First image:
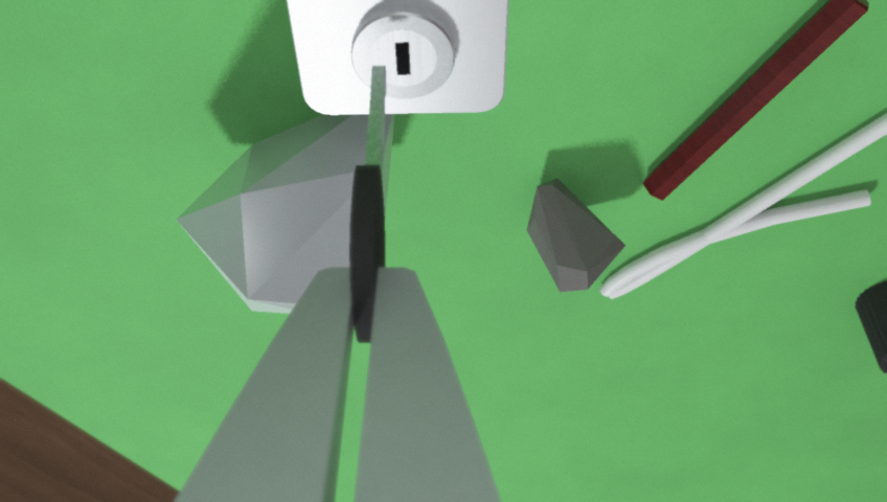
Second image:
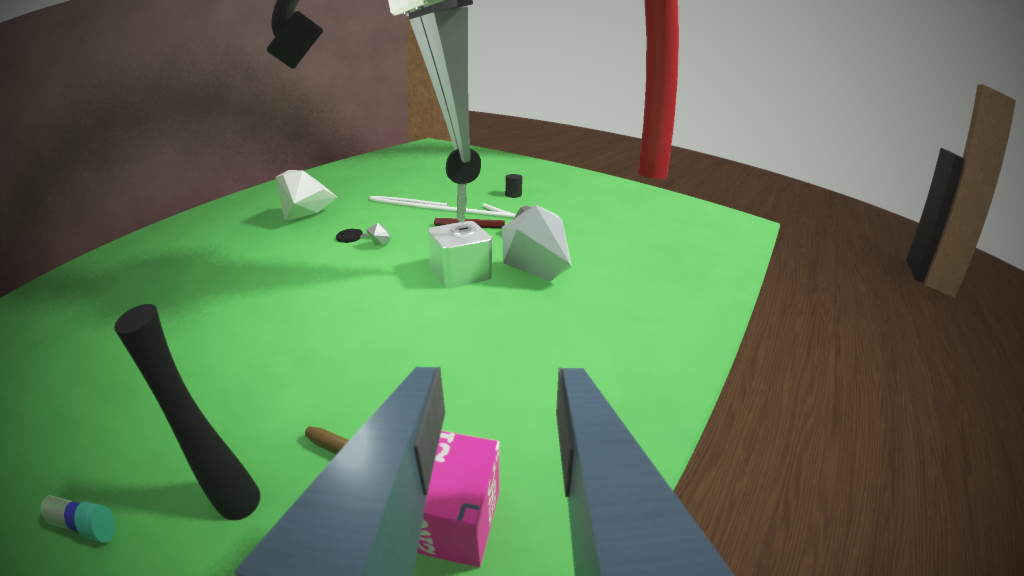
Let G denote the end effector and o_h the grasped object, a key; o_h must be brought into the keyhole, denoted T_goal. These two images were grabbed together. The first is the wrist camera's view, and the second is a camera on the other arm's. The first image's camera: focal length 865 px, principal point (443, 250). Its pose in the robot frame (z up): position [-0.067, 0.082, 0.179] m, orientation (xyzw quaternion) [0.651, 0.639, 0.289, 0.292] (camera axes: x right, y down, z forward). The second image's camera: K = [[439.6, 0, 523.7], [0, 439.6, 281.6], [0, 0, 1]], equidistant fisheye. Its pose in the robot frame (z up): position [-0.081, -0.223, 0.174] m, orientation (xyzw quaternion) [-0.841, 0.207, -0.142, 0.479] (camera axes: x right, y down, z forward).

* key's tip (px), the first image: (380, 70)
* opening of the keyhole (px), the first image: (402, 58)
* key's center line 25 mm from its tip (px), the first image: (374, 166)
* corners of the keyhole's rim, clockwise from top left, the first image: (394, 42), (409, 41), (410, 74), (396, 75)
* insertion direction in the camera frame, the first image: [0.00, -0.75, 0.66]
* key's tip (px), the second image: (461, 221)
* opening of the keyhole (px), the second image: (463, 228)
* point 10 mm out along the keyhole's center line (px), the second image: (463, 217)
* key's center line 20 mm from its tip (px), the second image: (462, 197)
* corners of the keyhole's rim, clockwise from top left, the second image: (458, 229), (467, 227), (468, 228), (459, 230)
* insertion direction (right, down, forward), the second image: [-0.04, 0.86, 0.50]
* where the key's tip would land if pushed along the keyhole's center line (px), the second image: (461, 231)
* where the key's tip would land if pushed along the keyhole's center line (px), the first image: (381, 45)
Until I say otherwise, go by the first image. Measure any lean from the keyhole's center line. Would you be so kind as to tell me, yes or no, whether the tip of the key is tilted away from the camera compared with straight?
No
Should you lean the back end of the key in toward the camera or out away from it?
toward
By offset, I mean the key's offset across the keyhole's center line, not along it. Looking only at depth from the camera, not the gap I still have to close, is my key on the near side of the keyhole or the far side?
It's on the near side.
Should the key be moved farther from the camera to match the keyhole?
Yes
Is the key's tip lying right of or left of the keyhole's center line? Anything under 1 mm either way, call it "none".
left
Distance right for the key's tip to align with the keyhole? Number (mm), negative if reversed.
4.3
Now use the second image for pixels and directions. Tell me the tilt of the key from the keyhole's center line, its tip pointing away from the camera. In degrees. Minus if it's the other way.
-1
